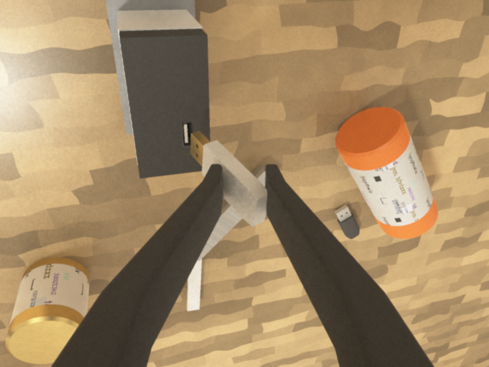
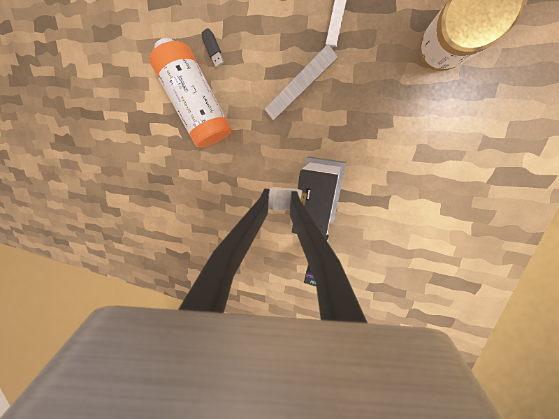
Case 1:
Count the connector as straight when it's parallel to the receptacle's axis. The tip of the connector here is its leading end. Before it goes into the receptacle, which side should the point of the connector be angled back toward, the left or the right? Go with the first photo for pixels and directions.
It should be angled back toward the right.
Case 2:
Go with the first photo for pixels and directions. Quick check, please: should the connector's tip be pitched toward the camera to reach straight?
No
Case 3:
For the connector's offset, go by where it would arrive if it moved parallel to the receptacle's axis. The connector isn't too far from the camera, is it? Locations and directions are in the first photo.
No, it isn't.
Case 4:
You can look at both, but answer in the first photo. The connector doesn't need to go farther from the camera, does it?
Yes, it does.
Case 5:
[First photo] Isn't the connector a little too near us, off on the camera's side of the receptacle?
Yes
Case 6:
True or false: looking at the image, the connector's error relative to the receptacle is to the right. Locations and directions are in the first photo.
True
